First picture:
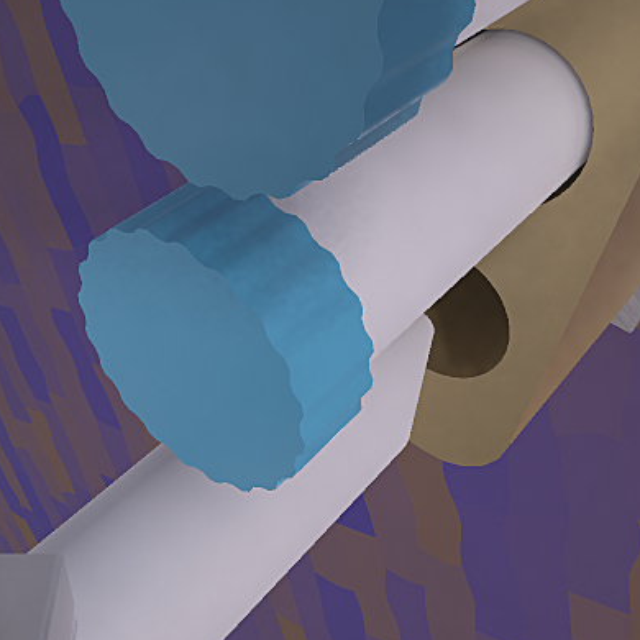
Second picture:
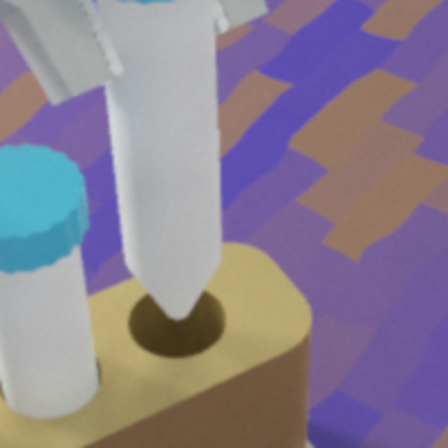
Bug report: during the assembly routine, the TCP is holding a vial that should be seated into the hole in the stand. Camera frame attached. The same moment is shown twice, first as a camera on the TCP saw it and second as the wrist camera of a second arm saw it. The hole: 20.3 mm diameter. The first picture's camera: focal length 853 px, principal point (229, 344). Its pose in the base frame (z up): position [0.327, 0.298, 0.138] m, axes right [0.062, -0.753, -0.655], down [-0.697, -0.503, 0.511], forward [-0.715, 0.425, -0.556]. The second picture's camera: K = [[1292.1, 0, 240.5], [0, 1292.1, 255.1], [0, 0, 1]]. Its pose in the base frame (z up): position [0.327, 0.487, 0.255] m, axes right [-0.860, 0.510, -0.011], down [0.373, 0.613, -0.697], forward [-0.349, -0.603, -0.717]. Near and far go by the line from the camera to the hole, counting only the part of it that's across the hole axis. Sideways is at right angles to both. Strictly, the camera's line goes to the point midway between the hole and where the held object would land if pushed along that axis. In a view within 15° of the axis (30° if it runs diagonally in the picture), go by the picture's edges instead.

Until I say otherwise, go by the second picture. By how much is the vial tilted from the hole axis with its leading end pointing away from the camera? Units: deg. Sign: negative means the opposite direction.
0
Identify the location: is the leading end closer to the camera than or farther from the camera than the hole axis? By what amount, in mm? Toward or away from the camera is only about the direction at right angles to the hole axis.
0.6 mm closer
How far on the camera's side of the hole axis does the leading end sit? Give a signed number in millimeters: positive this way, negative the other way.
0.6
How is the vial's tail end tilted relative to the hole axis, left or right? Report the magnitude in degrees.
0 deg
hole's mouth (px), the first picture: (438, 313)
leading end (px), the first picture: (418, 325)
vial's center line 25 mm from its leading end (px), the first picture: (302, 433)
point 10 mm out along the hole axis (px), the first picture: (397, 352)
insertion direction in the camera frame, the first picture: [0.66, -0.51, 0.56]
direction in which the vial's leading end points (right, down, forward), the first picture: [0.66, -0.51, 0.56]
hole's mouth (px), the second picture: (177, 320)
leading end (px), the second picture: (177, 310)
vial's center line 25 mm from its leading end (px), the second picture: (171, 222)
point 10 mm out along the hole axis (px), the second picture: (174, 287)
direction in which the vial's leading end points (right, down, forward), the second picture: [0.01, 0.70, 0.72]
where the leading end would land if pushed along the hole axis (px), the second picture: (178, 322)
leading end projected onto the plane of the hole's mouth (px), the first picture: (433, 311)
